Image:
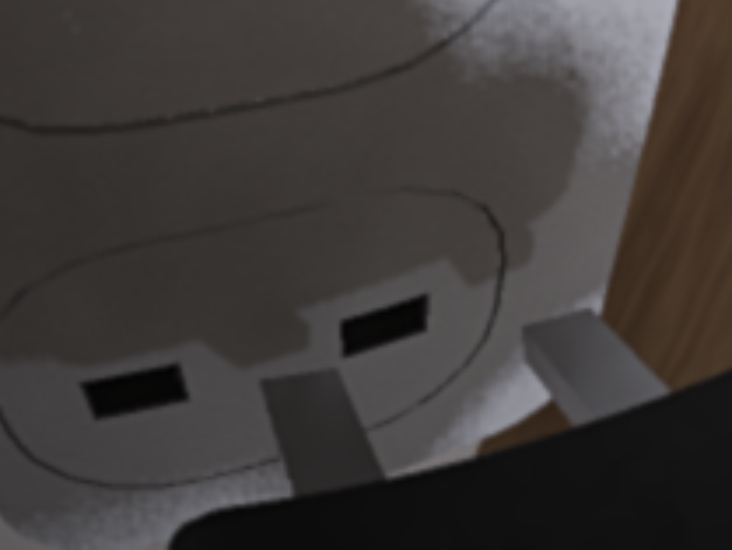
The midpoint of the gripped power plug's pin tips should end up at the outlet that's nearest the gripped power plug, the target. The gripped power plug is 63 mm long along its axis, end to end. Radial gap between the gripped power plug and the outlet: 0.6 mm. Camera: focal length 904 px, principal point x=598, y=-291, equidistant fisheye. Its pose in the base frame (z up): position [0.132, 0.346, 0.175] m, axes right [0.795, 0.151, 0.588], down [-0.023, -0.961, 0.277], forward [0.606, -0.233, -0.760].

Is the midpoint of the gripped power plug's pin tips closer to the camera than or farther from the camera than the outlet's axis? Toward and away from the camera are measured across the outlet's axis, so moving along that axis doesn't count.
farther
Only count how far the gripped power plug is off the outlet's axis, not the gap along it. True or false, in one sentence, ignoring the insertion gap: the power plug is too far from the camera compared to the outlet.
True, it is too far from the camera.
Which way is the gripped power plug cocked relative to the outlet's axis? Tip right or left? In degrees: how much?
right, 5°
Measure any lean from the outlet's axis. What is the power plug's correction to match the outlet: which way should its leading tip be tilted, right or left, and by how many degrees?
Left, 5 degrees
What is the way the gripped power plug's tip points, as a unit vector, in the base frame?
[0.16, -0.28, -0.95]
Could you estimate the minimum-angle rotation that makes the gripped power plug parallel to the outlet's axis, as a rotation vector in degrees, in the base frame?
[16, 9, 0]
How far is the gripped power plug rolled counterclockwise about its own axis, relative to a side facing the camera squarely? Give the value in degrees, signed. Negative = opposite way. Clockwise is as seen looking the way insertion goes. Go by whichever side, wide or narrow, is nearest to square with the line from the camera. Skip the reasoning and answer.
-17
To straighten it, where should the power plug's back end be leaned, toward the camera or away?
It should be leaned away from the camera.
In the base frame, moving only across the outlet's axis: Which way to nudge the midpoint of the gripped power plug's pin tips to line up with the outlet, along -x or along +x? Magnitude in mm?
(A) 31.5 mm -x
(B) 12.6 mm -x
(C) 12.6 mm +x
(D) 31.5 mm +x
B
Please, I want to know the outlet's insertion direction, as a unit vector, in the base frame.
[0.00, 0.00, -1.00]
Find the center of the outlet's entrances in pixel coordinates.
x=264, y=362
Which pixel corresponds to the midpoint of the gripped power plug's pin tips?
x=431, y=362
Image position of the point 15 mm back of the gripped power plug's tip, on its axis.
x=505, y=480
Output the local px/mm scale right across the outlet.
11.7
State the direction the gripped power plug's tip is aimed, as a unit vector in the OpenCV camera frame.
[-0.47, 0.00, 0.88]
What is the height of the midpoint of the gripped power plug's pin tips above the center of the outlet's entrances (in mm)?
5.3 mm
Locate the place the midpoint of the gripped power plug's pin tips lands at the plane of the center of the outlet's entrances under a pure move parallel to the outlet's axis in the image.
x=401, y=317
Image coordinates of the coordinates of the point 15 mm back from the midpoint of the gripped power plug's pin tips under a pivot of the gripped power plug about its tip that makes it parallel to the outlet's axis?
x=534, y=498
